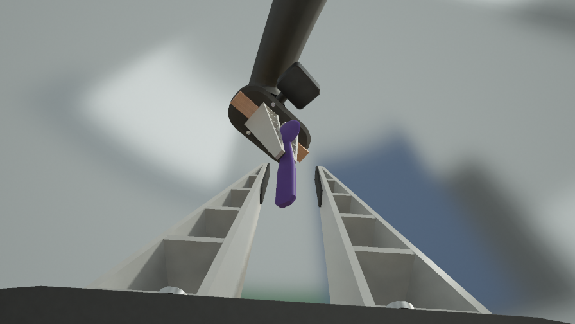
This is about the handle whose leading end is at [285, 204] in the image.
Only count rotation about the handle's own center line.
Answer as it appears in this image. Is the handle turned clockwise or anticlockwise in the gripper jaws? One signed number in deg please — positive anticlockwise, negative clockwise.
-15.1
